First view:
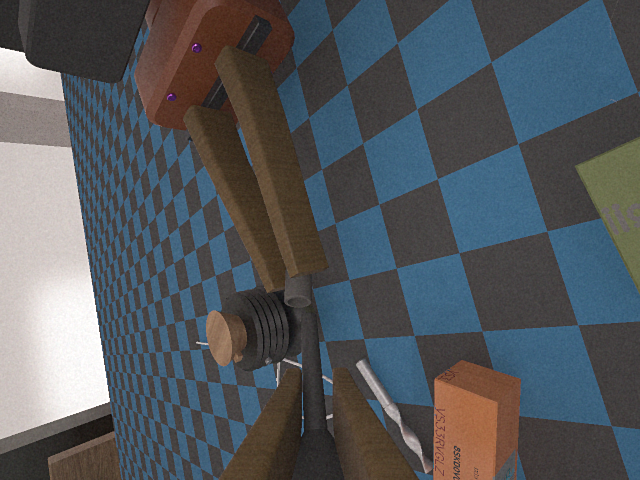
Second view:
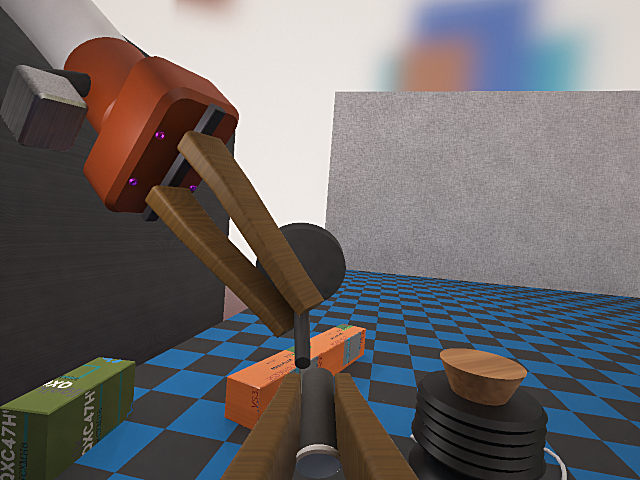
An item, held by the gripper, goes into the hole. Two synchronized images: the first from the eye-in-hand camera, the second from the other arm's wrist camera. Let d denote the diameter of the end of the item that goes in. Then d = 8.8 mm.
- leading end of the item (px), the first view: (308,315)
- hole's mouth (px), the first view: (298,302)
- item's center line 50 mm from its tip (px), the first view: (316,446)
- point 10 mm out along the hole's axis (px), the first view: (297,322)
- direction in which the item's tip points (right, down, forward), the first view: [-0.08, -0.82, 0.57]
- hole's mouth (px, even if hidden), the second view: (317,377)
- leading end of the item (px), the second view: (302,363)
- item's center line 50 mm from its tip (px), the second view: (301,297)
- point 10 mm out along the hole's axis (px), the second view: (317,358)
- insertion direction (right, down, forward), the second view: [0.01, 0.48, -0.88]
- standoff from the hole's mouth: 8.7 mm
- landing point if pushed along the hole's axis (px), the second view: (302,379)
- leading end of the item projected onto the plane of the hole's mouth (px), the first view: (308,297)

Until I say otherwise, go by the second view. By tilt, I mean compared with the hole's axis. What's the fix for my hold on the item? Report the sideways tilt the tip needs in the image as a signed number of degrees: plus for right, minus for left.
-2.6°

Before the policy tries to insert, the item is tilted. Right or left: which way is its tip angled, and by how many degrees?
Right, 2.6 degrees

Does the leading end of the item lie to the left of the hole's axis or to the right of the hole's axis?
left

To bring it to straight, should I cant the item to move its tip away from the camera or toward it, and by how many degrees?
Tip away from the camera, 2.5°

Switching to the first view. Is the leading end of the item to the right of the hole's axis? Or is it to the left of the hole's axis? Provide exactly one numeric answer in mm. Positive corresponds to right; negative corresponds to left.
4.8

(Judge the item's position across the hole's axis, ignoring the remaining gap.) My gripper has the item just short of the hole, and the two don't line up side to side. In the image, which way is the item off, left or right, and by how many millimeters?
Right, 4.8 mm
